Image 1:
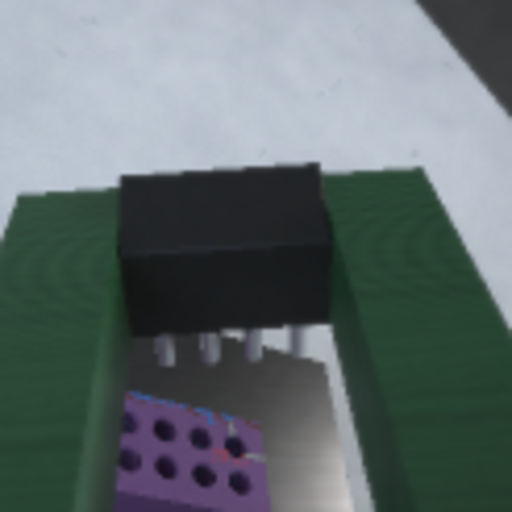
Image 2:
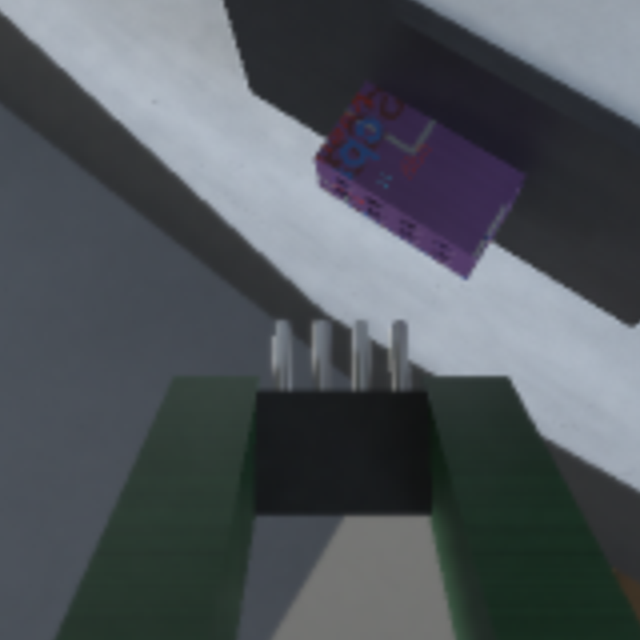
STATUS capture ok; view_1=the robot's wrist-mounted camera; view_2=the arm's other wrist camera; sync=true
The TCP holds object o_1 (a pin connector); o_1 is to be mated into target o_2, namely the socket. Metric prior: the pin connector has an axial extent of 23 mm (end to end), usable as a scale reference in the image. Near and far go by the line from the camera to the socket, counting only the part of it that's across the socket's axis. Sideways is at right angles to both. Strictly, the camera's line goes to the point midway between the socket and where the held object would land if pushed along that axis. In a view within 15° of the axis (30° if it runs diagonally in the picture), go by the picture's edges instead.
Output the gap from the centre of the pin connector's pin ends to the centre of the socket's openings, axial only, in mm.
13.9

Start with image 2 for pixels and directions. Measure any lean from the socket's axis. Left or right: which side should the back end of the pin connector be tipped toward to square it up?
Left

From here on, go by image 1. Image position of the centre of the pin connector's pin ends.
[231, 337]

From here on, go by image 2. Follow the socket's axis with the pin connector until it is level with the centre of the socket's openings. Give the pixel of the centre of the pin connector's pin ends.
[396, 237]

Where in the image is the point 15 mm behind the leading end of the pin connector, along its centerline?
[341, 446]

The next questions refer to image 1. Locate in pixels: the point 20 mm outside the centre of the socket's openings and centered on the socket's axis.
[273, 365]

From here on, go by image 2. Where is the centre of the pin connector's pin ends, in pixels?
[341, 325]

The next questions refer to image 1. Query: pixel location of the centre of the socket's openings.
[183, 452]

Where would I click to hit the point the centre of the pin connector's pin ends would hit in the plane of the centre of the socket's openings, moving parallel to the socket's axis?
[173, 397]

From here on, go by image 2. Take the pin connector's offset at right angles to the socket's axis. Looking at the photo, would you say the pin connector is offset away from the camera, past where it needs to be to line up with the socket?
Yes

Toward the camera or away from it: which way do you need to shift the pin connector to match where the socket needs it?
Toward

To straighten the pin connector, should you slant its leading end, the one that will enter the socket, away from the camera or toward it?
toward

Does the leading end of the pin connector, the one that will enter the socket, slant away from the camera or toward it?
away

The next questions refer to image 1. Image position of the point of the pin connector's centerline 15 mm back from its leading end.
[225, 256]

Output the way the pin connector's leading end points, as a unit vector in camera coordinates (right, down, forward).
[0.05, 0.67, 0.74]

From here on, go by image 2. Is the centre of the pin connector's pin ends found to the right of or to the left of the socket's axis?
Right

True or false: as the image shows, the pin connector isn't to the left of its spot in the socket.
True

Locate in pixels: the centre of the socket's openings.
[392, 220]
